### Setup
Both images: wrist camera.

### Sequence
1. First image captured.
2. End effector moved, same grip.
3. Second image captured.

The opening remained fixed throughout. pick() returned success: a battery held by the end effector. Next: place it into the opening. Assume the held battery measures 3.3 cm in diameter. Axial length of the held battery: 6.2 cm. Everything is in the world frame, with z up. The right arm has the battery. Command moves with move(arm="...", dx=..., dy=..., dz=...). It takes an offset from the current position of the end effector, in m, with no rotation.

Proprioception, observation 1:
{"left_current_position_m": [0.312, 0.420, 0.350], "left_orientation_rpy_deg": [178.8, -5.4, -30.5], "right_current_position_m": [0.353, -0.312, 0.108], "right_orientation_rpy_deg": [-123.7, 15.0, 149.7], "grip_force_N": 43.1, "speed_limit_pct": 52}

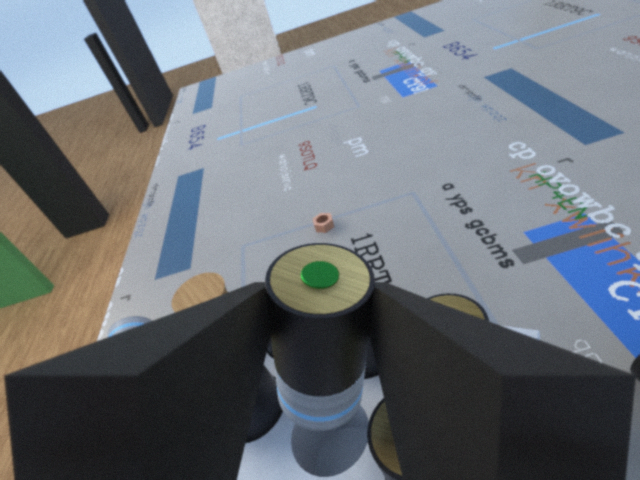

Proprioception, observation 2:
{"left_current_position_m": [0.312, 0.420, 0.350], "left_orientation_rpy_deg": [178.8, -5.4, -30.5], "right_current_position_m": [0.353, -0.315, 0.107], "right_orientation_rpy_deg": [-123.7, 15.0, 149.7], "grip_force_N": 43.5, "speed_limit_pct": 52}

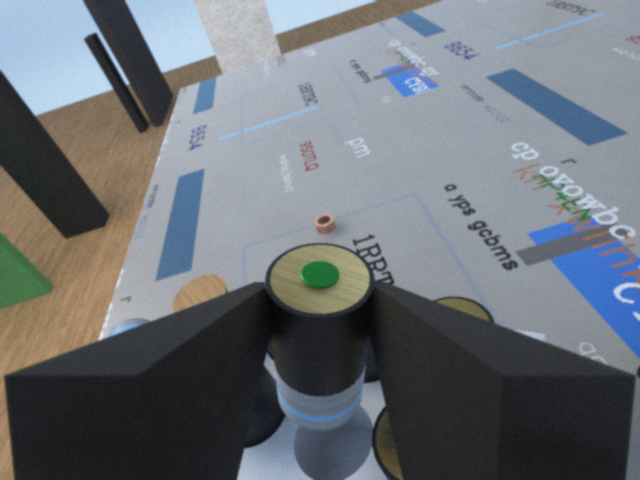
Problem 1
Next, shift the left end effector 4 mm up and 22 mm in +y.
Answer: move(arm="left", dx=0.000, dy=0.022, dz=0.004)

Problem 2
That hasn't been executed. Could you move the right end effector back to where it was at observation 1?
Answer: move(arm="right", dx=0.000, dy=0.003, dz=0.001)
